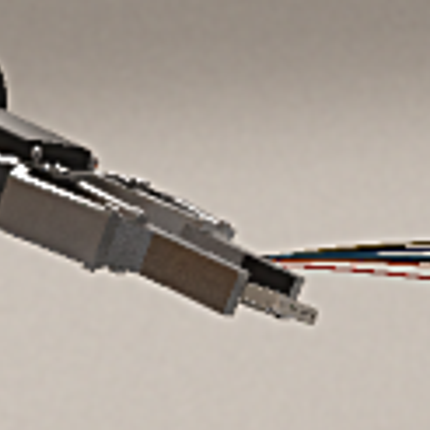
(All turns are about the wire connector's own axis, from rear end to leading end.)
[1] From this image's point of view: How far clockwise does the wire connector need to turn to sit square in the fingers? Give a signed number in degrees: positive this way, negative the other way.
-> -9

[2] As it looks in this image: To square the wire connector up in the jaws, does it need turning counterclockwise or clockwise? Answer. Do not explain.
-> Counterclockwise
